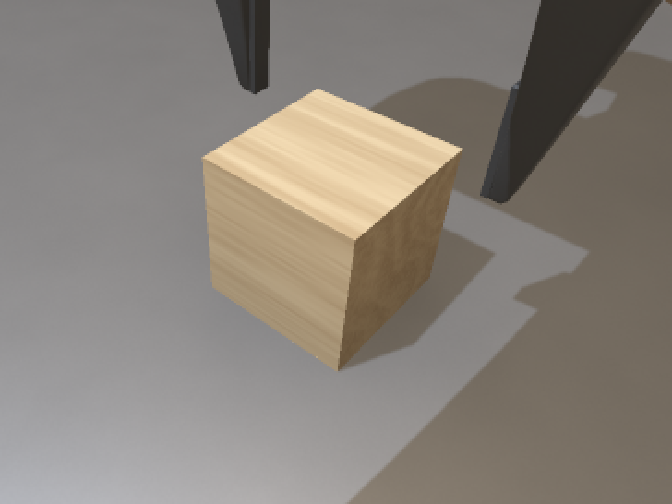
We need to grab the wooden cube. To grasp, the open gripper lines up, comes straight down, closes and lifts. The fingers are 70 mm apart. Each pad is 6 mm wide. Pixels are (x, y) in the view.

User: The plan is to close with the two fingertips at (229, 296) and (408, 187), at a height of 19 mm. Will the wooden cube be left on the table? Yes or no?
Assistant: No
